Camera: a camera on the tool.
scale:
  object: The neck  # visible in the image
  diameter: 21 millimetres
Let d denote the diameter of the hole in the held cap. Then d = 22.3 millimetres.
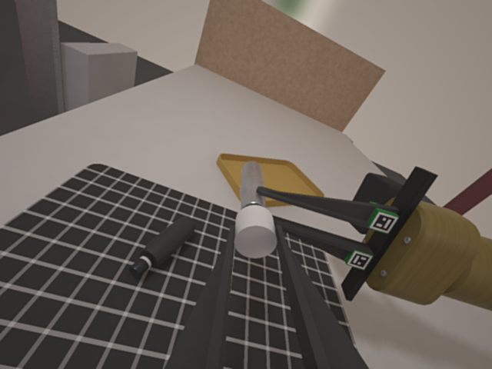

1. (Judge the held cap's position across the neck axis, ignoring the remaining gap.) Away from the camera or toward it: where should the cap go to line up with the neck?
Away from it

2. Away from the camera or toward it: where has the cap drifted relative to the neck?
Toward it

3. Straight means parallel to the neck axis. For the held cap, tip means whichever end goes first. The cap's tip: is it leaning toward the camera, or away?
toward
